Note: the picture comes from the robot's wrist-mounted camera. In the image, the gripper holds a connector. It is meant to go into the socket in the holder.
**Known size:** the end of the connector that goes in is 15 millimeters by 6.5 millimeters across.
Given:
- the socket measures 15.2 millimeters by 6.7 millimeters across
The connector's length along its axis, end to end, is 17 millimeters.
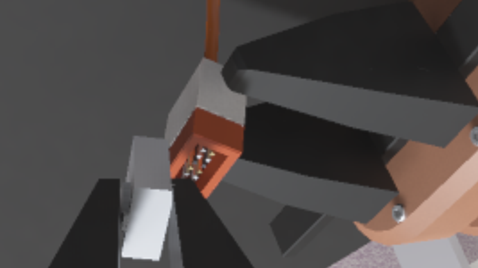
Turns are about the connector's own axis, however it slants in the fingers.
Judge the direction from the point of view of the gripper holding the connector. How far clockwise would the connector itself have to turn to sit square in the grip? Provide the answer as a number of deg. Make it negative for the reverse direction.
-8
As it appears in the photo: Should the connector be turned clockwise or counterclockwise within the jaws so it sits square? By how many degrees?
counterclockwise, 8 deg
